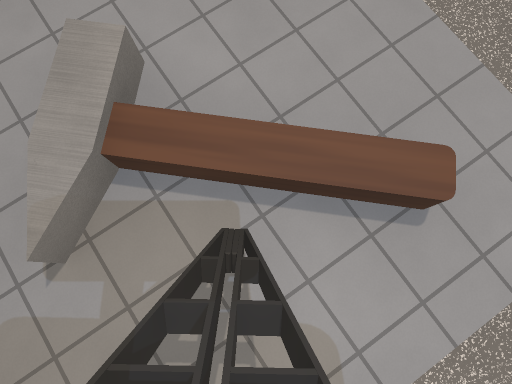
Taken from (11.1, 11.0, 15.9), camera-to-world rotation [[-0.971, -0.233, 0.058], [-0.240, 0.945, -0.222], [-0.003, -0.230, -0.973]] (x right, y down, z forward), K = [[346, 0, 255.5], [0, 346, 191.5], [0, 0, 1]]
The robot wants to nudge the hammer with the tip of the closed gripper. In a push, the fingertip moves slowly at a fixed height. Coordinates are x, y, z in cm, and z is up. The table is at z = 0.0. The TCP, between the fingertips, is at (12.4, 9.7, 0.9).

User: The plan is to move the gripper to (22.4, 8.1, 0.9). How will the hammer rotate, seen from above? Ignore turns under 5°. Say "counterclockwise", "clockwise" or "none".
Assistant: clockwise
